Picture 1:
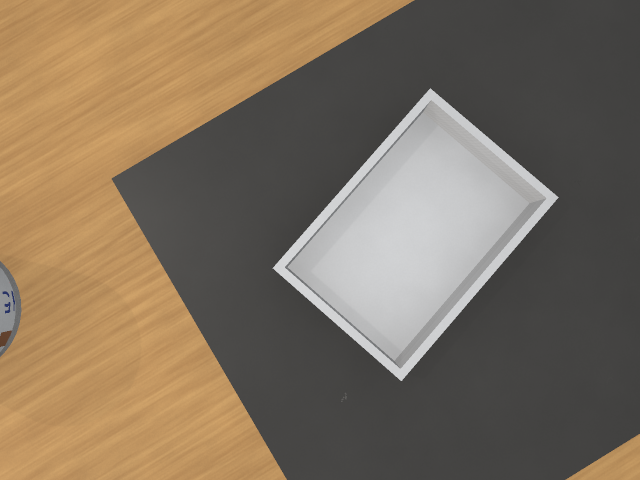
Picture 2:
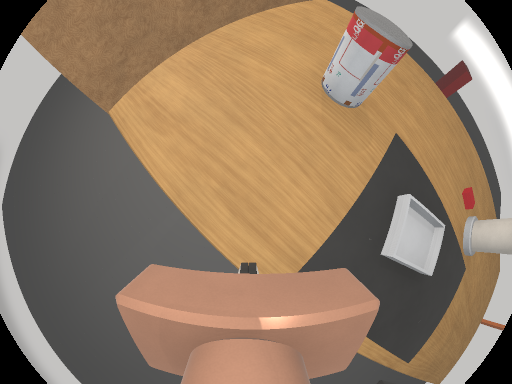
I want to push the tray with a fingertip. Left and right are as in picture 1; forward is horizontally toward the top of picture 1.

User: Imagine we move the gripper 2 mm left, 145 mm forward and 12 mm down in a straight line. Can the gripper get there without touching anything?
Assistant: Yes
